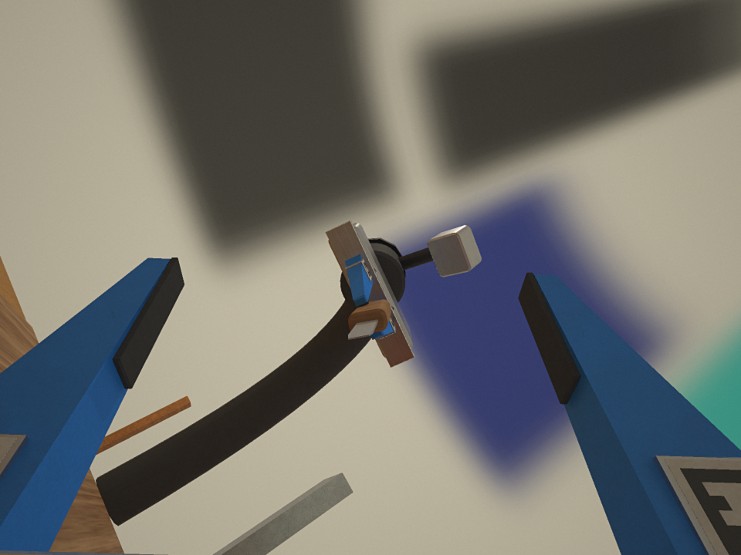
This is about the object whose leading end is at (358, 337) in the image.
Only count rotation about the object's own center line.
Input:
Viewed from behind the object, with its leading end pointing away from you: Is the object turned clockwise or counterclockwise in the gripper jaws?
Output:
counterclockwise
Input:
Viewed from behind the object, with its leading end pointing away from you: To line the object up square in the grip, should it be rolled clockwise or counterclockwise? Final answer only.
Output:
clockwise
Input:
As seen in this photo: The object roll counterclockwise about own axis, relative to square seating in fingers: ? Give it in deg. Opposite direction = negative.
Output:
-13
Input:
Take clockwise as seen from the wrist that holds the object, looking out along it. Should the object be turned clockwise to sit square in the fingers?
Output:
yes
